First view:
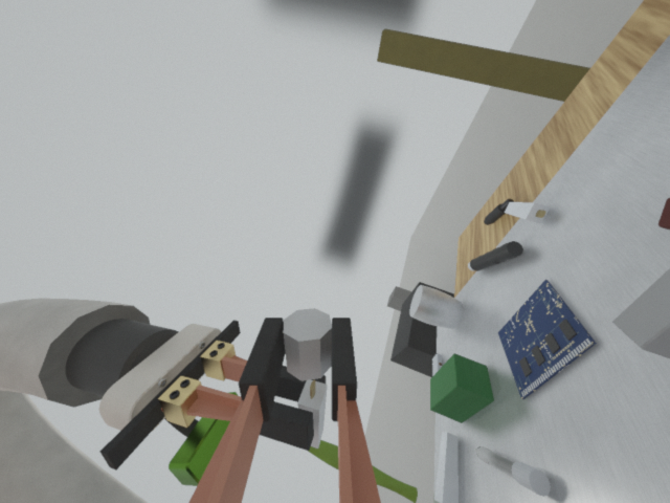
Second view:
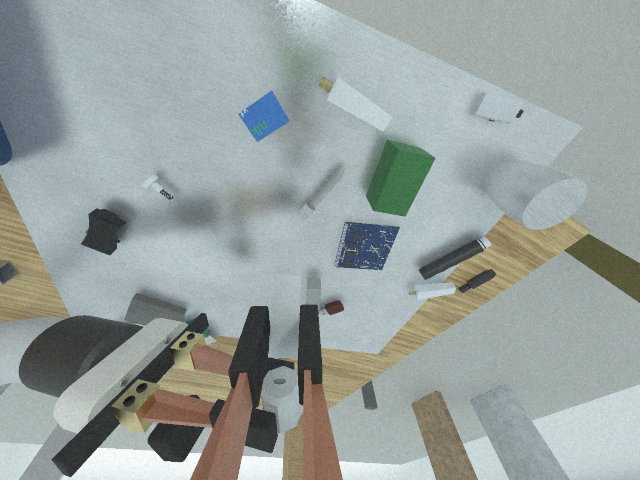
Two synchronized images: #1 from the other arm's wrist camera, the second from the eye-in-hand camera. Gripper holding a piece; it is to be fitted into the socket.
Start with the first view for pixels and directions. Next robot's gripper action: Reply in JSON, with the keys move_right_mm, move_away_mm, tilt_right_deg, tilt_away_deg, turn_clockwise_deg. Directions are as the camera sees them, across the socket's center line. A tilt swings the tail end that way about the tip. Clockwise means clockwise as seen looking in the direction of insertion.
{"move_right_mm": -1.1, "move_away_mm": -3.4, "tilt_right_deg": 1, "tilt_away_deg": -6, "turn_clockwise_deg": 3}
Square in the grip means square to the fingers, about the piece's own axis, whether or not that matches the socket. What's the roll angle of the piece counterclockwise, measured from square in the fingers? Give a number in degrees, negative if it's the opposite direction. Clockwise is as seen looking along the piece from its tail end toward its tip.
-0.1
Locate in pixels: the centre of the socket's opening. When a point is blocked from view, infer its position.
x=309, y=365
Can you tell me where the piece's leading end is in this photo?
x=312, y=384
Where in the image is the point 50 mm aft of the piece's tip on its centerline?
x=314, y=429
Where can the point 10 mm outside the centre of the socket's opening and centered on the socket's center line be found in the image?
x=310, y=378
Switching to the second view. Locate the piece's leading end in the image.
x=283, y=358
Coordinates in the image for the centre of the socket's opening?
x=279, y=381
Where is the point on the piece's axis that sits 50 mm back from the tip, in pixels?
x=287, y=286
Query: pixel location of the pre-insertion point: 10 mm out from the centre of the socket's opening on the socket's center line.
x=278, y=369
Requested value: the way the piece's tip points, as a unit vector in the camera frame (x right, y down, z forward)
[-0.10, 0.90, 0.42]
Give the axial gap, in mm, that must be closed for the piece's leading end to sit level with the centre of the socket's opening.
19.3 mm
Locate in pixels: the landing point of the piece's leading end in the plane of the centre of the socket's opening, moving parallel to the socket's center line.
x=285, y=381
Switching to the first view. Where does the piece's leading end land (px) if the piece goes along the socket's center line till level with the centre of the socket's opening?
x=311, y=359
